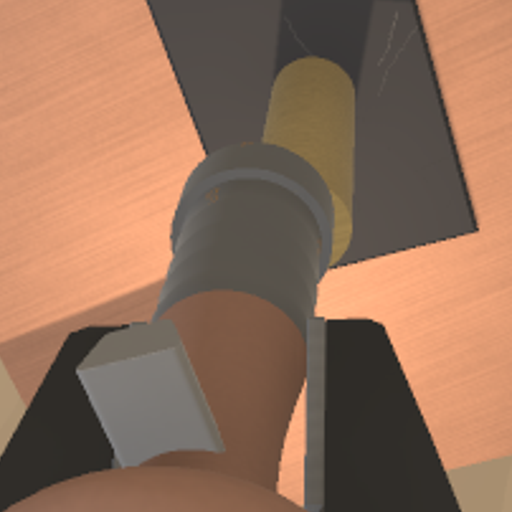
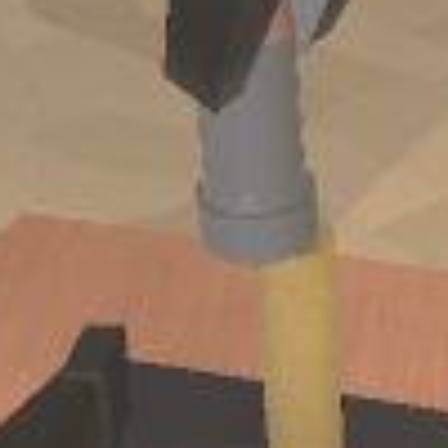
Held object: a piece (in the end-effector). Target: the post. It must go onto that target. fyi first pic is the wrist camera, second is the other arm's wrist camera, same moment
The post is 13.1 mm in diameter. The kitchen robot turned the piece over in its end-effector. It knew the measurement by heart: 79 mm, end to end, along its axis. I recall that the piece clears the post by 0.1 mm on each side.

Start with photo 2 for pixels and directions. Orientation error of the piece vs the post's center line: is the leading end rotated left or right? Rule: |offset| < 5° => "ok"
ok
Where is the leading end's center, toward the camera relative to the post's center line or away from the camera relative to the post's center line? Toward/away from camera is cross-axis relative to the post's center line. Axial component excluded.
toward
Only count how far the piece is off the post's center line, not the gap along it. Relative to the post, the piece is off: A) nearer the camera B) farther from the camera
A
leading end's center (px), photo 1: (257, 213)
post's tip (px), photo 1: (299, 228)
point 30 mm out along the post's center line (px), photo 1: (284, 355)
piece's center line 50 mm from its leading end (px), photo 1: (208, 453)
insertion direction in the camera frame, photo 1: [-0.05, -0.51, 0.86]
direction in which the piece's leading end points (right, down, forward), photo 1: [-0.05, -0.49, 0.87]
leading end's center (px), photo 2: (260, 233)
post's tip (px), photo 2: (293, 235)
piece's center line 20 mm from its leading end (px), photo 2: (249, 119)
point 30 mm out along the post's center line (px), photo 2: (284, 62)
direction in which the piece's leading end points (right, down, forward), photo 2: [0.05, 0.85, 0.53]
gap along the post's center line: 0.0021 m
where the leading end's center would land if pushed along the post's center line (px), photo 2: (260, 245)
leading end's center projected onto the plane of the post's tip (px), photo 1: (259, 205)
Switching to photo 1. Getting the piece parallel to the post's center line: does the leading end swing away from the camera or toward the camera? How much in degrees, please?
toward, 1°
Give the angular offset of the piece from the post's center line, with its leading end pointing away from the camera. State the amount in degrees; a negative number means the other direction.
1
